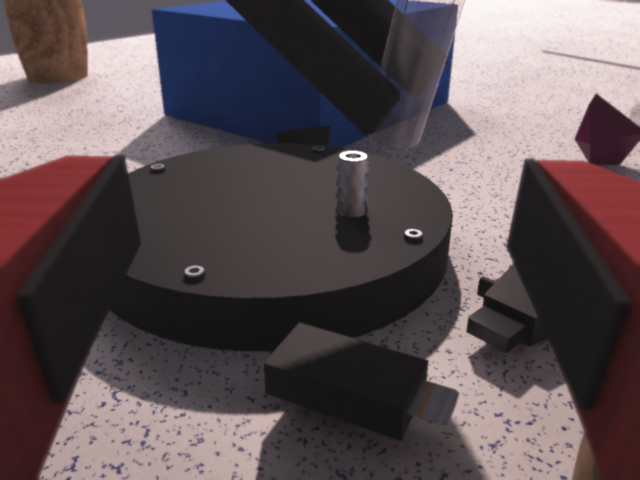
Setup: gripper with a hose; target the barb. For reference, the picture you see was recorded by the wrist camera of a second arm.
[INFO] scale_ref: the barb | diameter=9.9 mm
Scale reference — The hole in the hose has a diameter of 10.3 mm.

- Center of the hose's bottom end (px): (392, 133)
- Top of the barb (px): (353, 155)
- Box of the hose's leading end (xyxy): [365, 117, 419, 150]
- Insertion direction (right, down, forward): [0.00, 0.89, 0.46]
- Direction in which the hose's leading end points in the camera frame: [-0.15, 0.69, 0.71]
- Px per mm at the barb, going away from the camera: 1.2
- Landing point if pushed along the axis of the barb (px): (390, 166)
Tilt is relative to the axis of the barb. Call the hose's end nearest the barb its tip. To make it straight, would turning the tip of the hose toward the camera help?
Yes
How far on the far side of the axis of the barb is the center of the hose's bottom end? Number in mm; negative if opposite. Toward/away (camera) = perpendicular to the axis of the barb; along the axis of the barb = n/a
-7.8
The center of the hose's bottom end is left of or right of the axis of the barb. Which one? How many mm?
Right, 10.7 mm
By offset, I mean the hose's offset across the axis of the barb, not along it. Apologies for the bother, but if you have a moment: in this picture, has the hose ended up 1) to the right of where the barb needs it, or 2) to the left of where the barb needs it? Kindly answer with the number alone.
1
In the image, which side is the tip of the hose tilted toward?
Left
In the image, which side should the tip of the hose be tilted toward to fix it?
Right
